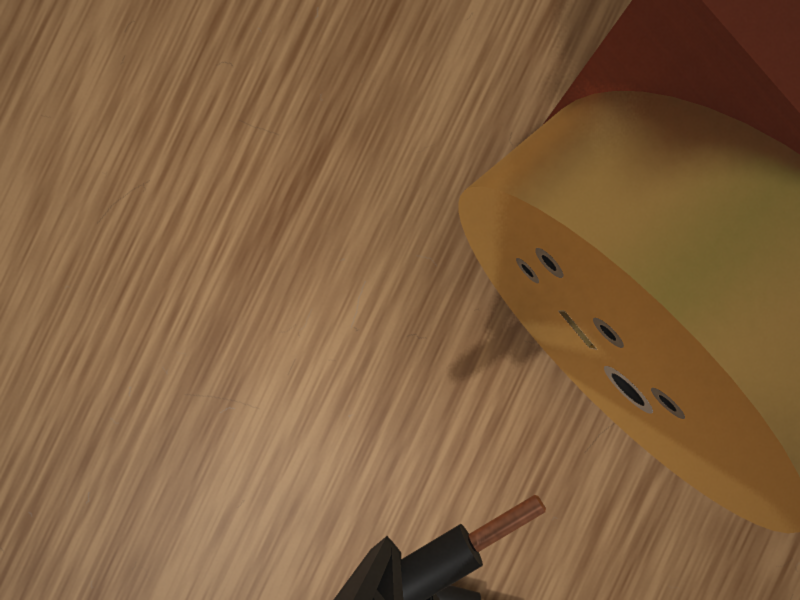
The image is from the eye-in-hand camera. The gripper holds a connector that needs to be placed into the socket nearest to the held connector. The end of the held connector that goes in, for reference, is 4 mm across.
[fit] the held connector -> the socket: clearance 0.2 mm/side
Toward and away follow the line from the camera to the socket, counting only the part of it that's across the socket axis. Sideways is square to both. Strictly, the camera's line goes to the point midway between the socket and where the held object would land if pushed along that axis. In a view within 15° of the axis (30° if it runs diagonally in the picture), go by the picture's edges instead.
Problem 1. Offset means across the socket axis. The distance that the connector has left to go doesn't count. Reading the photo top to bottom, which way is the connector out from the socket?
Toward the top
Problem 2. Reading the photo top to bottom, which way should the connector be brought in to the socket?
Toward the bottom
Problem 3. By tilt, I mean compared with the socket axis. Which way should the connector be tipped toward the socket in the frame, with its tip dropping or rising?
rising
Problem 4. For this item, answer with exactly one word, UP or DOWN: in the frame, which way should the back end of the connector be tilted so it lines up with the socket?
DOWN
